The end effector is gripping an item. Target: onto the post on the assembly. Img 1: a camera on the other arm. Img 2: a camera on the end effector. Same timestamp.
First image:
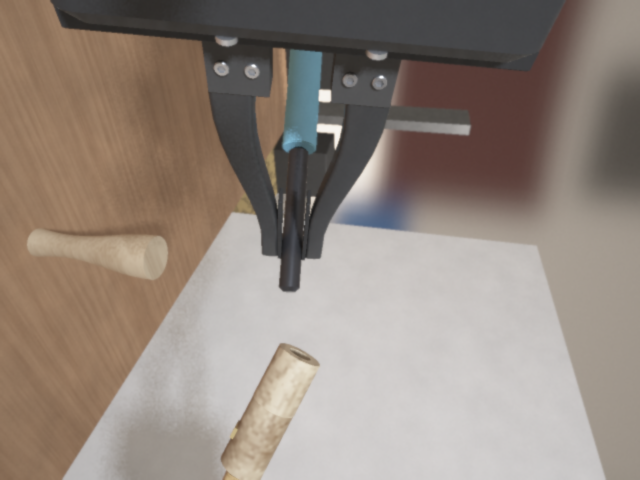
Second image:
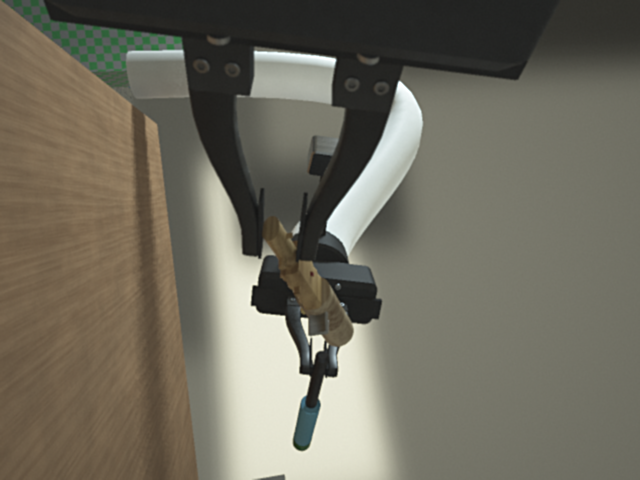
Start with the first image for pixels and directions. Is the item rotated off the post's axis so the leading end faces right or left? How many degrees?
Right, 24°
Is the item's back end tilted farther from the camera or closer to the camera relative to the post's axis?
Farther
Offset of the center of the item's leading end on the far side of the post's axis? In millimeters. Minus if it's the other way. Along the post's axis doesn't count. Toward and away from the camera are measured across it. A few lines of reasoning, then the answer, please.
The first image: leading end at (300, 354), post at (288, 291)
The second image: leading end at (338, 331), post at (322, 355)
Let g be the gap along the axis, d the offset away from the first image's camera, and s the offset to the right in the first image
s ≈ 6.4 mm
In the first image it looks 25.1 mm out along the axis: 0.99 g + 0.11 d = 25.1
In the second image it looks 15.4 mm out along the axis: 0.55 g - 0.82 d + 0.16 s = 15.4
Solving: g = 25.4 mm, d = -0.5 mm
Final answer: -0.5
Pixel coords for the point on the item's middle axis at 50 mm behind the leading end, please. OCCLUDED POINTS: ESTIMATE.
(242, 464)
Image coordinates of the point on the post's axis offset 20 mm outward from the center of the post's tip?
(285, 340)
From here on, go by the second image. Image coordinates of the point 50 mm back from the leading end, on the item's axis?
(313, 293)
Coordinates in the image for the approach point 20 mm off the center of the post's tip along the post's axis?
(326, 337)
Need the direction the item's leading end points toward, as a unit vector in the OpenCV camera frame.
[0.29, 0.56, 0.78]
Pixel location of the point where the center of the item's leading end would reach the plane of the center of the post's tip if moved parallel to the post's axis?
(332, 355)
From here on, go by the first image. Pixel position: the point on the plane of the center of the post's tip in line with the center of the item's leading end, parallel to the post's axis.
(304, 292)
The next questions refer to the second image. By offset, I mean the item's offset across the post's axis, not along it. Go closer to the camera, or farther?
Closer.
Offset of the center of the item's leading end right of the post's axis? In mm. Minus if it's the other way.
+6.1
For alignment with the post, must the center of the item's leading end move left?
Yes
